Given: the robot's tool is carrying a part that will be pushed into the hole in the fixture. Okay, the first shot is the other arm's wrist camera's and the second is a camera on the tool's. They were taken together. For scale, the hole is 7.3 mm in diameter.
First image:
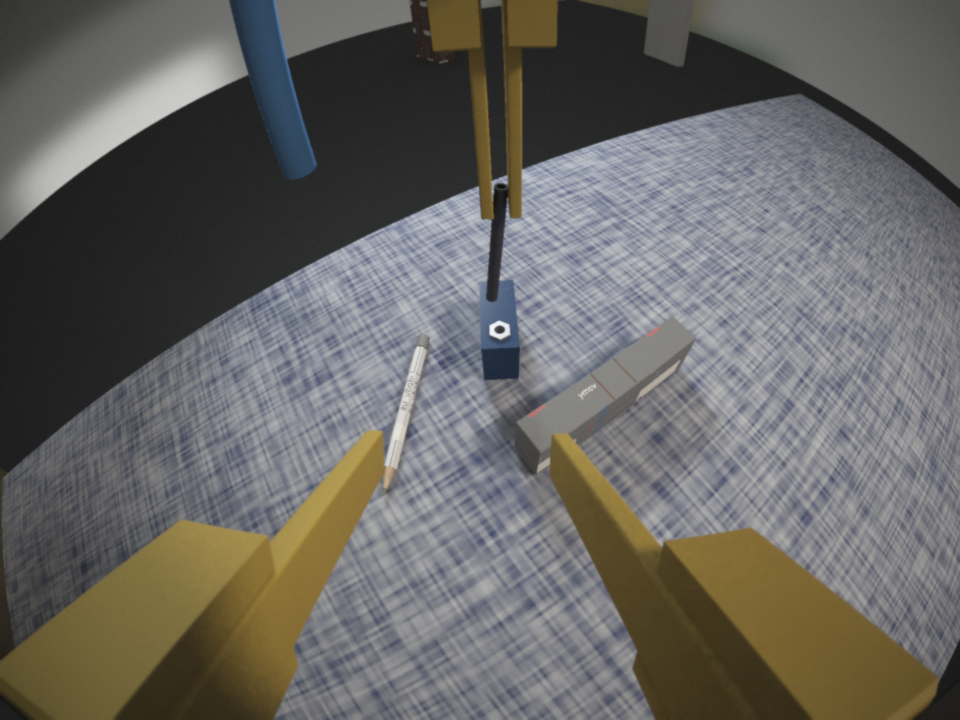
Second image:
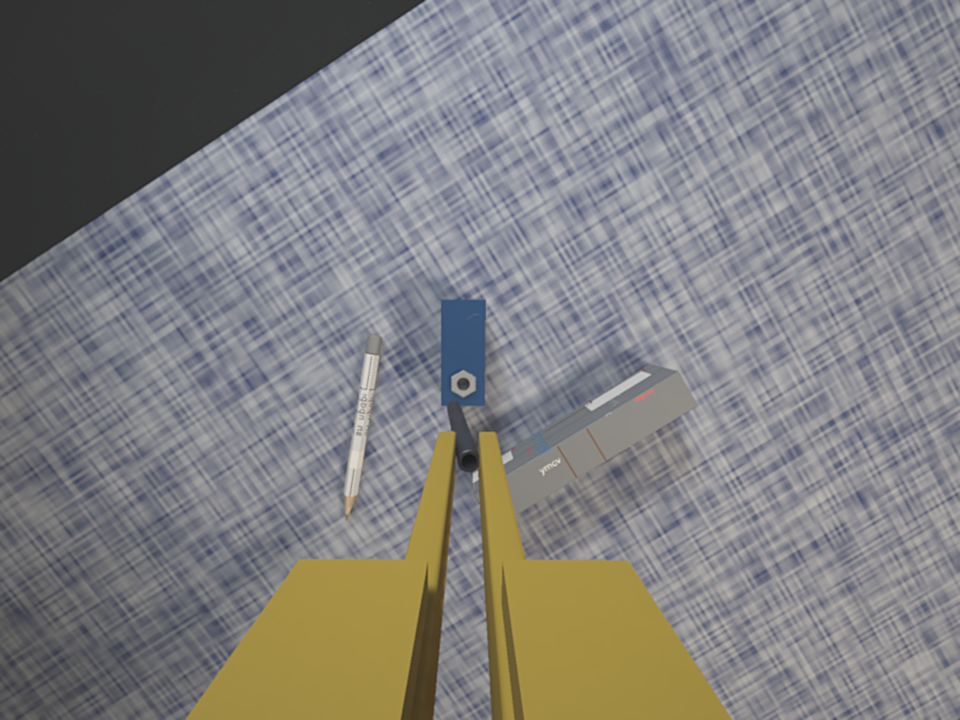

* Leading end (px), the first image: (491, 297)
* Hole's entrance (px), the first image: (499, 329)
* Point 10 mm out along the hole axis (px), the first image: (499, 319)
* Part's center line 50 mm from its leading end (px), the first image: (497, 226)
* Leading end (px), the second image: (453, 407)
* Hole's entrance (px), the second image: (463, 384)
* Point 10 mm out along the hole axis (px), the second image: (463, 387)
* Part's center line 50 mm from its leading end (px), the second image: (462, 438)
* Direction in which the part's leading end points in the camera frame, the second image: [-0.12, -0.10, 0.99]
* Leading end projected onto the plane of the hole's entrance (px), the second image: (456, 393)
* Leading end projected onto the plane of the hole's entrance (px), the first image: (493, 336)
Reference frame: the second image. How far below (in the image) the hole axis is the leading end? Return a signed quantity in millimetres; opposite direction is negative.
5
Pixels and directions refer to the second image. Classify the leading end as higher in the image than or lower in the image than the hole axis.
Lower
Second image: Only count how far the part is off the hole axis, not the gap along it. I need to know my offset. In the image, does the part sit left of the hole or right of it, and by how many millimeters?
Left of it, 4 mm
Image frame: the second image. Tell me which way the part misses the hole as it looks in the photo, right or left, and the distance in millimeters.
Left, 4 millimeters
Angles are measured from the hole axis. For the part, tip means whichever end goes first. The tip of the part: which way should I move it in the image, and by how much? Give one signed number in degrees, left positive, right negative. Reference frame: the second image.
-6°
